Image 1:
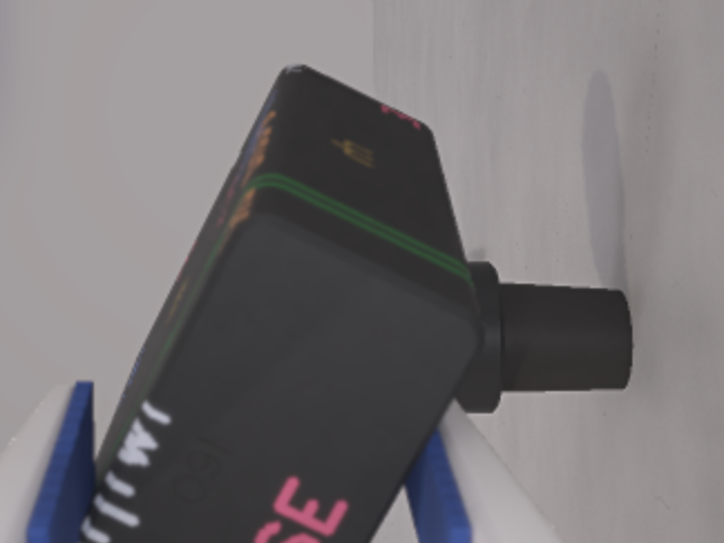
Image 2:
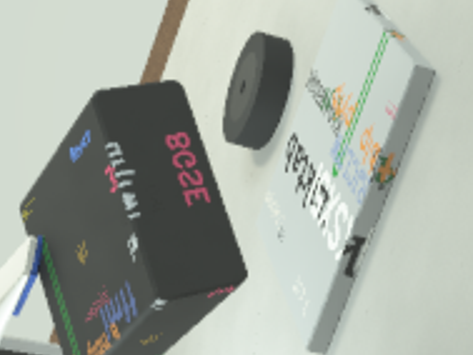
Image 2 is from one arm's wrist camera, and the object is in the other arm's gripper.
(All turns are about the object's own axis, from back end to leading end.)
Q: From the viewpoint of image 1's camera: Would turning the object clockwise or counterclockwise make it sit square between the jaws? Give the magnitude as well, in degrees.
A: 26° counterclockwise

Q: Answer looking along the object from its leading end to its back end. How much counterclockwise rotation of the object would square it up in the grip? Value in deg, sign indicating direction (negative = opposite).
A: -26

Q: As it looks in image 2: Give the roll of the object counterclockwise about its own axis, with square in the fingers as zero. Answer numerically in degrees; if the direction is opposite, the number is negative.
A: 26

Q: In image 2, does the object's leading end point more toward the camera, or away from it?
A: Toward

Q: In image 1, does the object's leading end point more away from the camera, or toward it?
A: Away

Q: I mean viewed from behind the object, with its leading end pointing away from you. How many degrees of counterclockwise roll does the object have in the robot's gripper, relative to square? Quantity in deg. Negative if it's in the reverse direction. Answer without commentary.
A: -26
